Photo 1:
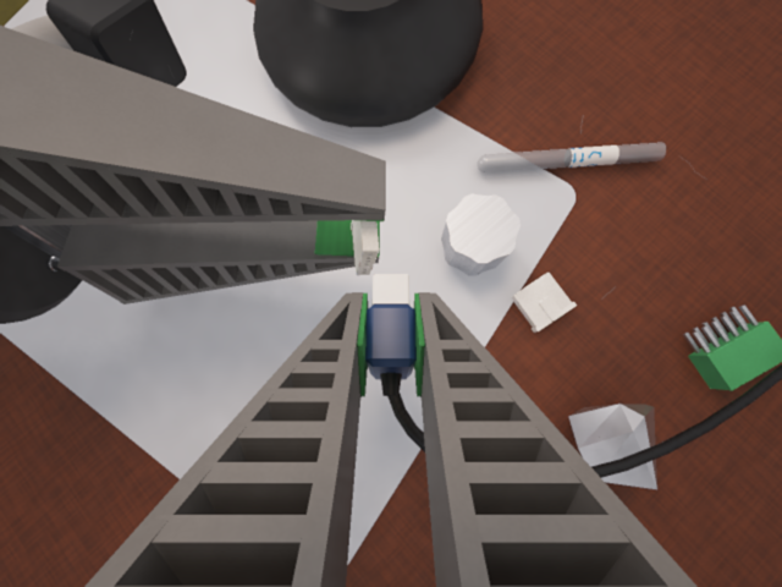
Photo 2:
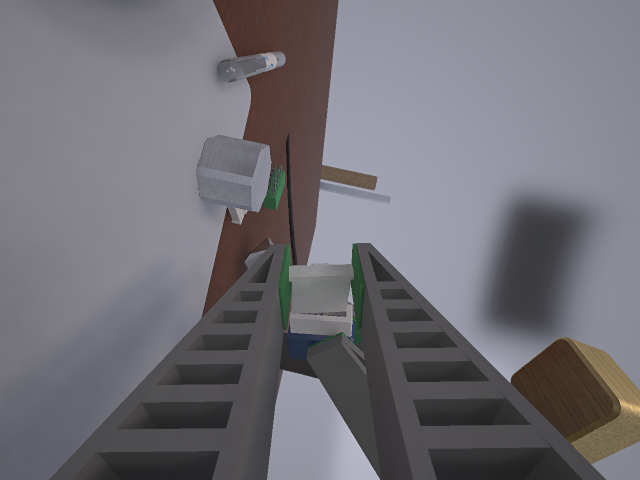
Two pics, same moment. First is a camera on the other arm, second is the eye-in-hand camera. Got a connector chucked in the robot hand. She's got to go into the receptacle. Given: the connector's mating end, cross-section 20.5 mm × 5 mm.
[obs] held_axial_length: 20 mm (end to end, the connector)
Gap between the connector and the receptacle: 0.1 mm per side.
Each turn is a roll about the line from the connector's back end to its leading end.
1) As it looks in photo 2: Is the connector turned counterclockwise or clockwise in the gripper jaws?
counterclockwise
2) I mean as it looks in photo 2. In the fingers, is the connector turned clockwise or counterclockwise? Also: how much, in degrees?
counterclockwise, 5 deg
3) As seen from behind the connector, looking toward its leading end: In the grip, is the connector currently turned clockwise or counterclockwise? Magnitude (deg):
counterclockwise, 5 deg
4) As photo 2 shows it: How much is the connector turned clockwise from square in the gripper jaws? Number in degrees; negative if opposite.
-5
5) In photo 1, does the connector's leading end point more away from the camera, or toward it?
toward
